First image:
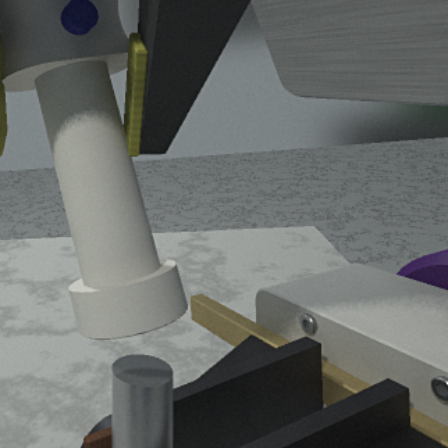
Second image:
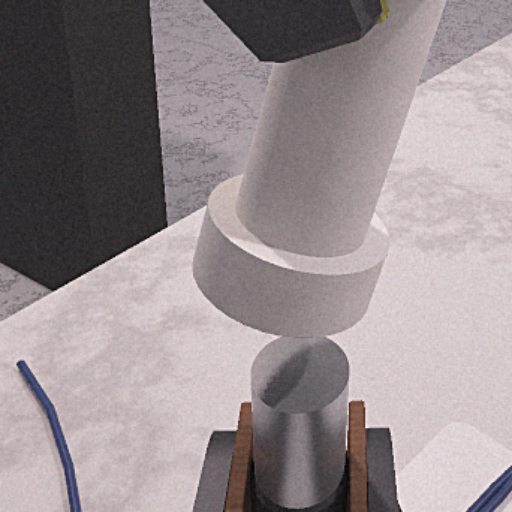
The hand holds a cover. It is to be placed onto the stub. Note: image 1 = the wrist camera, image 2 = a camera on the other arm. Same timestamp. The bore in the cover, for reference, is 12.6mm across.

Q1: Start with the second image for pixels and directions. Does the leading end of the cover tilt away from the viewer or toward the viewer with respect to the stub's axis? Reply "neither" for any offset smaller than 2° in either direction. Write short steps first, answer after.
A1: If it were straight, the cover would be seen about 47° from end-on
It's seen about 56° from end-on
Its back end leans 56 - 47 = 9° away from the viewer, so its leading end points toward the viewer
Answer: Toward
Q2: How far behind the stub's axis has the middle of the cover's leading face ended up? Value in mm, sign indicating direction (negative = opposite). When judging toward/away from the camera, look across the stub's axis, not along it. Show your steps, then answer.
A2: The second image: leading end at x=283, y=278, stub at x=300, y=370
The first image: leading end at x=133, y=318, stub at x=142, y=369
Let g be the gap along the axis, d the offset away from the second image's camera, and s the offset to the right in the second image
s ≈ -2.0 mm
In the second image it looks 10.0 mm out along the axis: 0.65 g + 0.76 d + 0.01 s = 10.0
In the first image it looks 8.3 mm out along the axis: 0.88 g - 0.28 d + 0.38 s = 8.3
Solving: g = 11.4 mm, d = 3.4 mm
Answer: 3.4
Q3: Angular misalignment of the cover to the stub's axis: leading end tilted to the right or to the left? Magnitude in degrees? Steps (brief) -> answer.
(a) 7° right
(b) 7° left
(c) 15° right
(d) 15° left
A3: Leading end at x=283, y=278
20 mm back along its center line: x=331, y=122
If it were straight, that would be at x=281, y=129
The difference has a component of 50.0 px to the right
At about 9.66 px/mm, that's 50.0 / 9.66 = 5.2 mm
Its back end leans asin(5.2 / 20) = 15° that way, so its leading end points to the left
Answer: d
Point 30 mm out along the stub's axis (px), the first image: x=142, y=215
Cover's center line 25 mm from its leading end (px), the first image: x=99, y=186
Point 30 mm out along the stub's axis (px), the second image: x=301, y=159
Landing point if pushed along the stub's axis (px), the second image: x=284, y=348
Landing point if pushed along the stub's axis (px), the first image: x=133, y=379
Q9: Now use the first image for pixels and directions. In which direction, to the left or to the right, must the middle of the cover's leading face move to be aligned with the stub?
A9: Right
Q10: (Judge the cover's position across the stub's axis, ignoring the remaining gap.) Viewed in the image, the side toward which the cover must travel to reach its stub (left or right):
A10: Right
